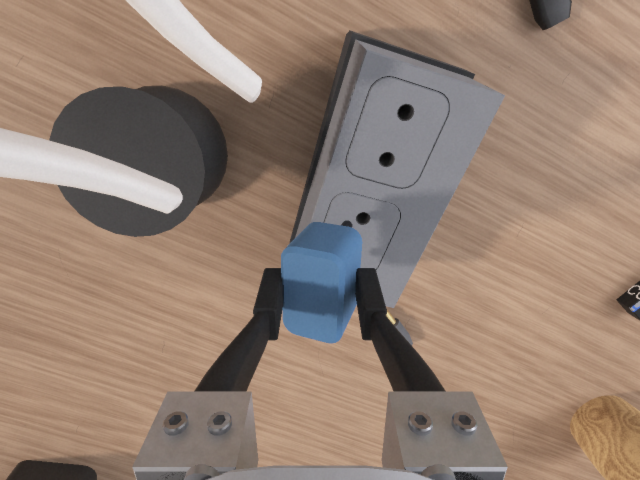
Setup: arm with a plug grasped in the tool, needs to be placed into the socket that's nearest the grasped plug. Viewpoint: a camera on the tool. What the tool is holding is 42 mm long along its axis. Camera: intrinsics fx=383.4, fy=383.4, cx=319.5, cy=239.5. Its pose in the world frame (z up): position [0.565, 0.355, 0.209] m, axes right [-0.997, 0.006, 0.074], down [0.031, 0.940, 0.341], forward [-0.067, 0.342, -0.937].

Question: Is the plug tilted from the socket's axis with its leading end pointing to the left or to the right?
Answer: Right
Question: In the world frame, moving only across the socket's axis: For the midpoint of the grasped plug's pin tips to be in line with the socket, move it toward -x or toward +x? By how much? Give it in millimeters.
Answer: 4.9 mm -x
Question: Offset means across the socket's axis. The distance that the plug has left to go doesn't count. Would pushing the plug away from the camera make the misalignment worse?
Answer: No
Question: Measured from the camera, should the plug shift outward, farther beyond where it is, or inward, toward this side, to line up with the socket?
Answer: Outward
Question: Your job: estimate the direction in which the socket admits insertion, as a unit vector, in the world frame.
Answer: [-0.06, -0.21, -0.98]
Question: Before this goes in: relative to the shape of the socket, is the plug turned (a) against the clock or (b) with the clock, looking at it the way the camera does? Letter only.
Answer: a
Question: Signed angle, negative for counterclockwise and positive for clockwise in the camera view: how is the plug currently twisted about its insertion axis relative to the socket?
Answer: -16.4°
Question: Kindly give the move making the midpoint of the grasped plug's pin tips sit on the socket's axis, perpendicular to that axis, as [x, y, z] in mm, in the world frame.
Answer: [-4.9, 1.6, 0.0]
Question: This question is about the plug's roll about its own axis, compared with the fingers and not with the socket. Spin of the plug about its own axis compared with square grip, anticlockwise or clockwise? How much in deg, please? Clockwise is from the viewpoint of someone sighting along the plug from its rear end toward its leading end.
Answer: 1.0° clockwise
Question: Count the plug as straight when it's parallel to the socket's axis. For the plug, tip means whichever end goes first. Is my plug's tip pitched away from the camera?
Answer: Yes.
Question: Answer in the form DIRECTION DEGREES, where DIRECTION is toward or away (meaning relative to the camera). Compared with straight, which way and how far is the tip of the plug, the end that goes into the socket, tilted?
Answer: away 9.8
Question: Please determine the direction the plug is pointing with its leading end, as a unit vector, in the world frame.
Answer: [-0.41, -0.09, -0.91]
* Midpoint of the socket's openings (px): (355, 236)
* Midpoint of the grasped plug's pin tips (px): (346, 245)
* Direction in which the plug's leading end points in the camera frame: [0.34, -0.41, 0.85]
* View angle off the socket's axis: 32.0°
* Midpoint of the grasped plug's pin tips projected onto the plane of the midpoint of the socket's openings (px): (345, 233)
